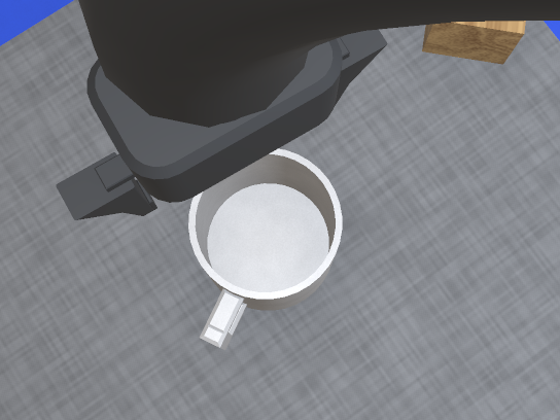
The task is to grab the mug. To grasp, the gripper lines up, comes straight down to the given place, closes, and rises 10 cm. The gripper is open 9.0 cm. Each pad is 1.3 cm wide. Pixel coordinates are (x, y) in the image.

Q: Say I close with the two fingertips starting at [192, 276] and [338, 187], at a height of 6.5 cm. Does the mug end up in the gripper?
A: Yes.
